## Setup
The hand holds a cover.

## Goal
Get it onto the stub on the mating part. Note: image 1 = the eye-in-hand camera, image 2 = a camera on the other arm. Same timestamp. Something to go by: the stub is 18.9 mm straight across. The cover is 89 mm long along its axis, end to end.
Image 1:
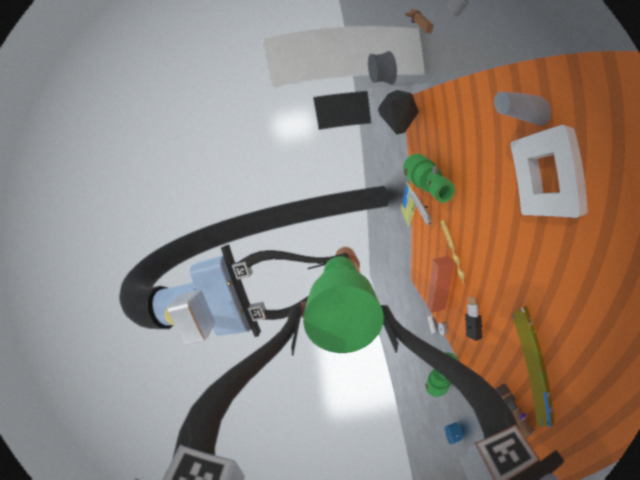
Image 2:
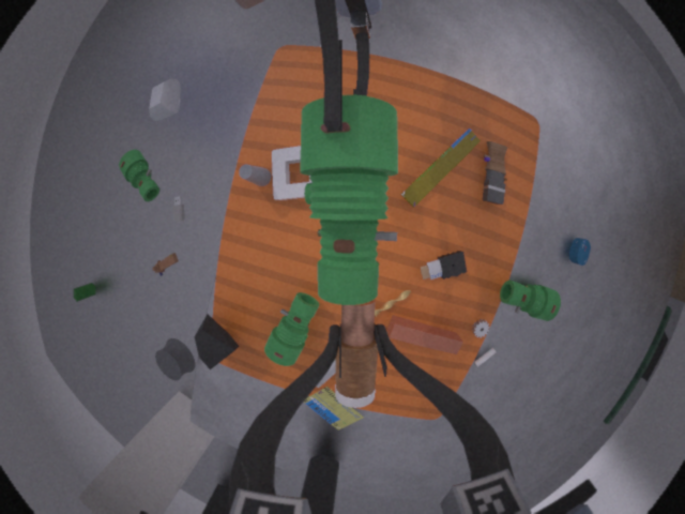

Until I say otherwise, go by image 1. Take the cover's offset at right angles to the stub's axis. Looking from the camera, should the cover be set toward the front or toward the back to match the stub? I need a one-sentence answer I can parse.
It should be set toward the back.
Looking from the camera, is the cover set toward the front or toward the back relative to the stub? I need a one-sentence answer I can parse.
It is set toward the front.
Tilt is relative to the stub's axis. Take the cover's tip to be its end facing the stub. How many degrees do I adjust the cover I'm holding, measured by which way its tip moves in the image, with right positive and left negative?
-2°
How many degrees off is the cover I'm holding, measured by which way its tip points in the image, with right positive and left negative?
2°
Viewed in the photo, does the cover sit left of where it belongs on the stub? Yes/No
Yes
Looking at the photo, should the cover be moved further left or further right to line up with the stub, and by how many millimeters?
Further right, 9.5 mm
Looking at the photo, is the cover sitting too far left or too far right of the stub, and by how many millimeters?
Too far left, 9.5 mm
